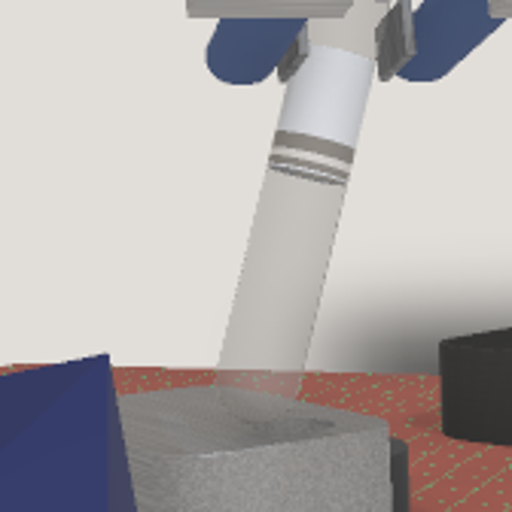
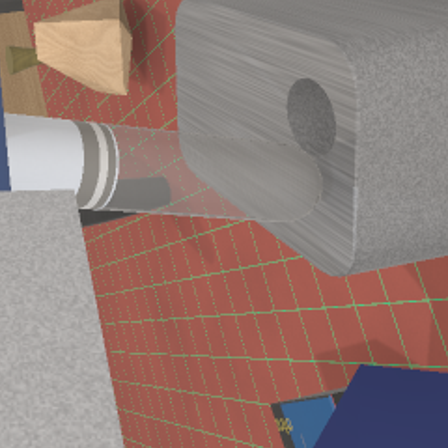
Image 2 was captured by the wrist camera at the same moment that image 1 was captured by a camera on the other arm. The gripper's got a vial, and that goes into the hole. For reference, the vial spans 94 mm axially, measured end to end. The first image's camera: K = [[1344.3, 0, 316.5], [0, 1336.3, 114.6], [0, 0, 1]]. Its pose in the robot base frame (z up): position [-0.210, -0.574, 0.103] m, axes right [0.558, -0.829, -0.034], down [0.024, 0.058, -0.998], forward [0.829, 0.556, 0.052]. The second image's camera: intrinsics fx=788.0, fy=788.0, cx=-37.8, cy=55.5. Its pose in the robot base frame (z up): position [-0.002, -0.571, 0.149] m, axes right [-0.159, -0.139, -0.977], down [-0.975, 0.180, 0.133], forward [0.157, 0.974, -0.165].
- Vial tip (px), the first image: (247, 423)
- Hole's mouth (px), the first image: (293, 425)
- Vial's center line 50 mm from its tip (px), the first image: (311, 158)
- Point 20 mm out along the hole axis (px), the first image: (289, 319)
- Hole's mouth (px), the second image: (310, 117)
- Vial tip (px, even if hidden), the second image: (310, 184)
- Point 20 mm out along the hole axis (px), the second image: (217, 132)
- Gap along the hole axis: 2.6 mm
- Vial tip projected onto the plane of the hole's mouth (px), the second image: (322, 182)
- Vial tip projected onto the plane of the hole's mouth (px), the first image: (247, 437)

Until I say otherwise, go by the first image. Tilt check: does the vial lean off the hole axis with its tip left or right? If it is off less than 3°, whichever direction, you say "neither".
Left

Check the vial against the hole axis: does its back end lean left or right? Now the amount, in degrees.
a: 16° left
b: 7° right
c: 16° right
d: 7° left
c

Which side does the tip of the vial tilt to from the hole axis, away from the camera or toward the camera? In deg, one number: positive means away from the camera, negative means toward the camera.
-5

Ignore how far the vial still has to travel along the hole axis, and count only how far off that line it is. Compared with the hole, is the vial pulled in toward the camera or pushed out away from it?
Pulled in

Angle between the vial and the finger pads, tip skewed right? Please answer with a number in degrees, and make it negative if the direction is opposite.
-16

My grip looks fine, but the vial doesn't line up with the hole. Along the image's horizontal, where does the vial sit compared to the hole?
To the left of it.

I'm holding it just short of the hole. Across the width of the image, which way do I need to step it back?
To the right.
